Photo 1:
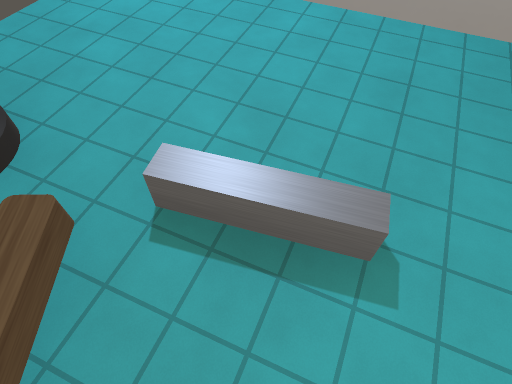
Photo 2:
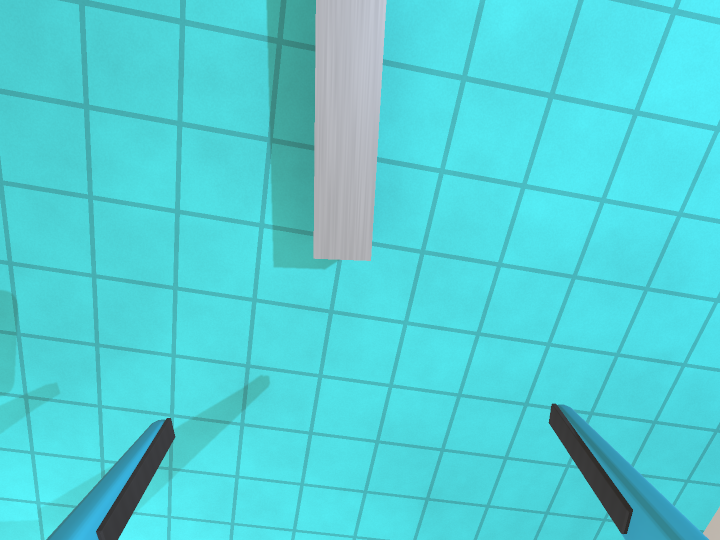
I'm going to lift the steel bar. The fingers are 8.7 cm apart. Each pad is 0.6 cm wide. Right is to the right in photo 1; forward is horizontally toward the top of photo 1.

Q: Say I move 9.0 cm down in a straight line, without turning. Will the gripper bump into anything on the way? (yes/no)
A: no
